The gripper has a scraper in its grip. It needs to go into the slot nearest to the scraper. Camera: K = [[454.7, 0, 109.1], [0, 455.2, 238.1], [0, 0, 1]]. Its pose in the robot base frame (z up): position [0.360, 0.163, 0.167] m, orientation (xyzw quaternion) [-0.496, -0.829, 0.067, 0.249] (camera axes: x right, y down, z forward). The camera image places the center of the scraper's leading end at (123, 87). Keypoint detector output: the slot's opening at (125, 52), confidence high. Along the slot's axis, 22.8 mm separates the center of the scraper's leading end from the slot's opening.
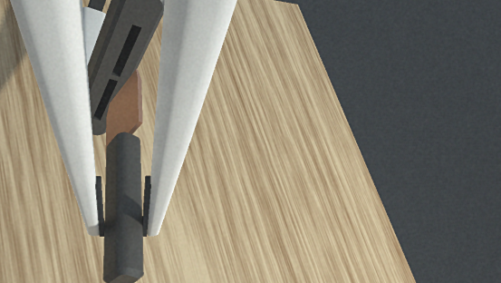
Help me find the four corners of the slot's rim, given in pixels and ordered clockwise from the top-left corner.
(132, 24), (142, 27), (119, 77), (111, 74)

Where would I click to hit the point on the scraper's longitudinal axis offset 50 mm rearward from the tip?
(123, 170)

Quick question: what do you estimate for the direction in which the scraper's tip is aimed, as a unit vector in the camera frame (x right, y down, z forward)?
[0.02, -0.86, 0.51]

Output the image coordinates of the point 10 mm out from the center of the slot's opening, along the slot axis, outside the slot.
(125, 65)

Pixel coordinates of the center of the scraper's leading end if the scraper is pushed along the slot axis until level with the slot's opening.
(123, 55)

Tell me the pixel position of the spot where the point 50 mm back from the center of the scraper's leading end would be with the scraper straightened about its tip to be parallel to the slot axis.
(123, 170)

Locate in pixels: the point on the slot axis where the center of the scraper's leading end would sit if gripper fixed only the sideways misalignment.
(125, 84)

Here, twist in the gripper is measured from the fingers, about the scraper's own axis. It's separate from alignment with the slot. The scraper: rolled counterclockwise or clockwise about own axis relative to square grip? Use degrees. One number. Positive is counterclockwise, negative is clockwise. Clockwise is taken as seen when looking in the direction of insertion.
-32

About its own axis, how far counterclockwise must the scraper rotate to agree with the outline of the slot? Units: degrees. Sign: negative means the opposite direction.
11

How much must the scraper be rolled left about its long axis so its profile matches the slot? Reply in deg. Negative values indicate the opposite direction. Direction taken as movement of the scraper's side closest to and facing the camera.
11

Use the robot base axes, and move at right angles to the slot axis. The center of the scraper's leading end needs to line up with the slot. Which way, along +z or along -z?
+z

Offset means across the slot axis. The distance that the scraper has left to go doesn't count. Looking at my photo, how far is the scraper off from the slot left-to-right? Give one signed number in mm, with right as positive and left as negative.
-1.3 mm

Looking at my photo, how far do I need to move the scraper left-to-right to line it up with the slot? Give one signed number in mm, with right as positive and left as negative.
+1.3 mm

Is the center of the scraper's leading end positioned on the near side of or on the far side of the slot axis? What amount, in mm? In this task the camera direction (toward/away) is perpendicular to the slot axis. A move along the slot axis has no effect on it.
Far side, 1.8 mm

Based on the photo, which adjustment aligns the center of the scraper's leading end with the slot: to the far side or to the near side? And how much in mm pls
Near side, 1.8 mm

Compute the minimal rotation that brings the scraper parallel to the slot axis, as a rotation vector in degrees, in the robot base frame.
[0, 0, 0]

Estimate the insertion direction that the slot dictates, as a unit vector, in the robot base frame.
[-0.93, -0.35, -0.12]

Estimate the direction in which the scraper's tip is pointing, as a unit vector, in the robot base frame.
[-0.93, -0.35, -0.13]
